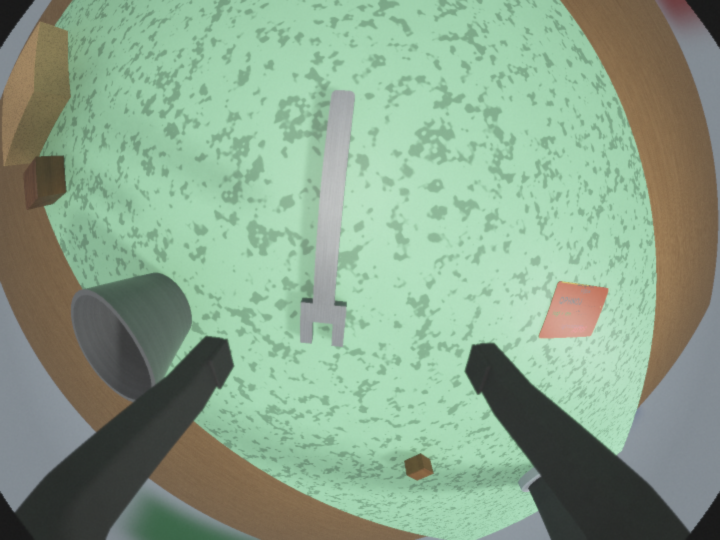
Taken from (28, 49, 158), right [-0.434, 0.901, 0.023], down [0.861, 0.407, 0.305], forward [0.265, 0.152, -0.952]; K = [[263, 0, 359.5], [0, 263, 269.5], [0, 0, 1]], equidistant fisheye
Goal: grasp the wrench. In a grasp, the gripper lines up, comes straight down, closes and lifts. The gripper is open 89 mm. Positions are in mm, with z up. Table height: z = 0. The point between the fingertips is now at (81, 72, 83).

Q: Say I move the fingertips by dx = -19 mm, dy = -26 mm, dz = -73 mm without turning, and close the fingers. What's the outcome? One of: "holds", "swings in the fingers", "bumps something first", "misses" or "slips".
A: misses
